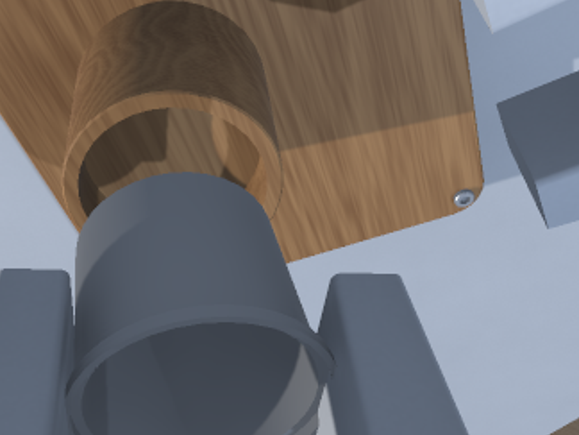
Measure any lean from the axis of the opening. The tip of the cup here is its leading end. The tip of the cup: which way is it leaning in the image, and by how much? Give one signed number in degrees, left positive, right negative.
6°

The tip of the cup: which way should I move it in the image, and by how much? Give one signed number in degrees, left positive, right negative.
-6°

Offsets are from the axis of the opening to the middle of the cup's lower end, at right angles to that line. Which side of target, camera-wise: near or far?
Near.

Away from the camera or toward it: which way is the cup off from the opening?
toward
